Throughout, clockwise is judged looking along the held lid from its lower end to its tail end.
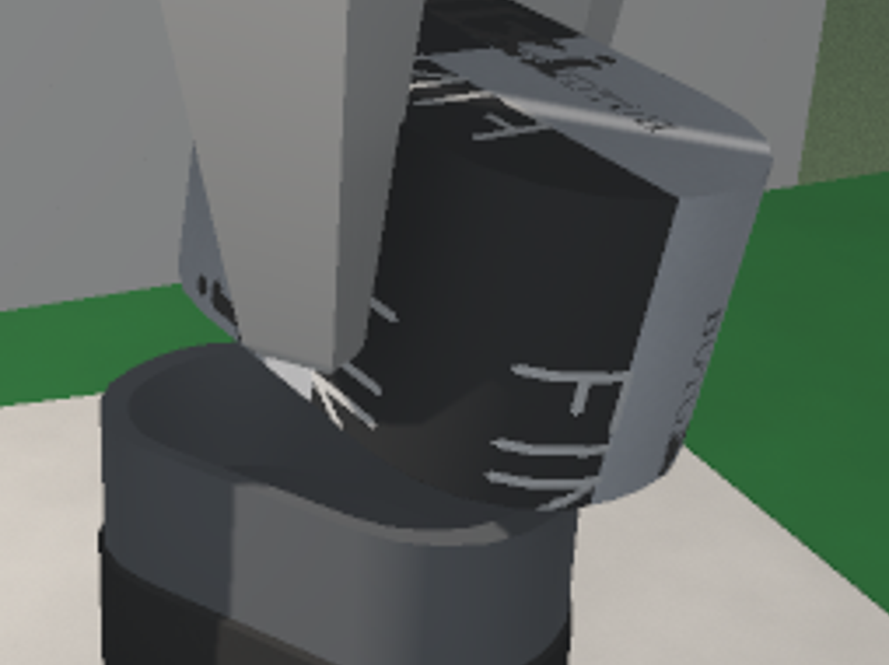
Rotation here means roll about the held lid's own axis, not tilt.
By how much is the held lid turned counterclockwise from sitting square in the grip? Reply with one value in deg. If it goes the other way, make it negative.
22

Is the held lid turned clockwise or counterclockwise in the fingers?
counterclockwise
